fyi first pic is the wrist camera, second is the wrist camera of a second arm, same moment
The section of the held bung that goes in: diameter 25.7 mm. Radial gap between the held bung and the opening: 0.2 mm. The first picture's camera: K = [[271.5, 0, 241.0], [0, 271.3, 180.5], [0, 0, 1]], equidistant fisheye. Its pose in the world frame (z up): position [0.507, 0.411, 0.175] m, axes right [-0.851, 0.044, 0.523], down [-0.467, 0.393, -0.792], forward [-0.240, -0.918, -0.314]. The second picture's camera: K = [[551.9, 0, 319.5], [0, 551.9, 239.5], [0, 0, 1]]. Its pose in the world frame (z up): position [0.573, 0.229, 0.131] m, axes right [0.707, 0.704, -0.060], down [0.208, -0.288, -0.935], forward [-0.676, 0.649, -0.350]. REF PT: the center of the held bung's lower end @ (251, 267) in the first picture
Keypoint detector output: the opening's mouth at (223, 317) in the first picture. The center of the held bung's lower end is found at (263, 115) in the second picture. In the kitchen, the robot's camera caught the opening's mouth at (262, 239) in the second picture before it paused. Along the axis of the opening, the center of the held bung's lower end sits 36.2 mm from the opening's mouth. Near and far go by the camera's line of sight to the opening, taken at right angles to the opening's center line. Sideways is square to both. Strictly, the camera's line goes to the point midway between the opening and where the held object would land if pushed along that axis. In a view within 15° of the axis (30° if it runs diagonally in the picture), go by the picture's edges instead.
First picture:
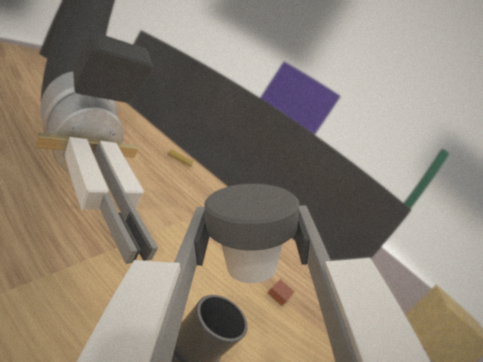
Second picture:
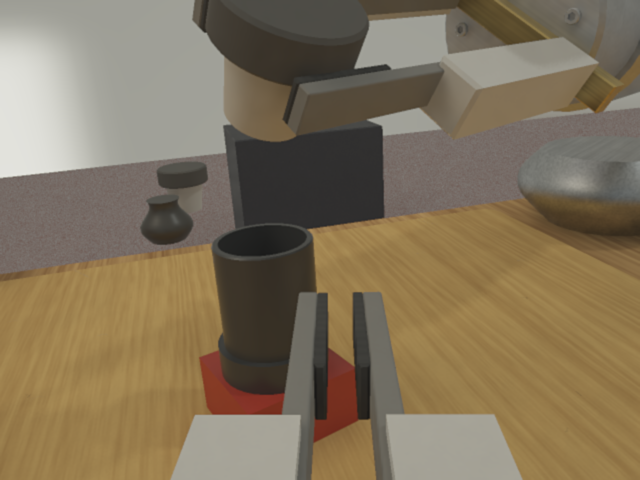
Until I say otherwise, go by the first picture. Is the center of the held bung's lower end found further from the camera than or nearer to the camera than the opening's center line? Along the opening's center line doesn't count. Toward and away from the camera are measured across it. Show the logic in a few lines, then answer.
The first picture: leading end at (251, 267), opening at (223, 317)
The second picture: leading end at (263, 115), opening at (262, 239)
Let g be the gap along the axis, d the offset away from the first picture's camera, and s the offset to the right in the first picture
s ≈ -5.4 mm
In the first picture it looks 24.1 mm out along the axis: 0.72 g + 0.69 d + 0.02 s = 24.1
In the second picture it looks 3.6 mm across the axis (right is positive): -0.99 d - 0.13 s = 3.6
Solving: g = 36.4 mm, d = -2.9 mm
Final answer: Nearer
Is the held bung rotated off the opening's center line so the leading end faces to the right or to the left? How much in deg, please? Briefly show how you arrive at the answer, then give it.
Leading end at (251, 267)
30 mm back along its center line: (251, 204)
If it were straight, that would be at (293, 216)
The difference has a component of 38.7 px to the left
At about 2.58 px/mm, that's 38.7 / 2.58 = 15.0 mm
Its back end leans asin(15.0 / 30) = 30° that way, so its leading end points to the right
Final answer: Right, 30°
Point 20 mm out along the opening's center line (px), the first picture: (244, 294)
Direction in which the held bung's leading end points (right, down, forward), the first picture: [0.02, 0.94, 0.33]
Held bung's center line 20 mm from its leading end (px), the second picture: (281, 46)
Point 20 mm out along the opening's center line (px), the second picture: (255, 172)
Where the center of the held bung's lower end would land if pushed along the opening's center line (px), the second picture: (275, 244)
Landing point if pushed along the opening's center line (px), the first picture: (212, 313)
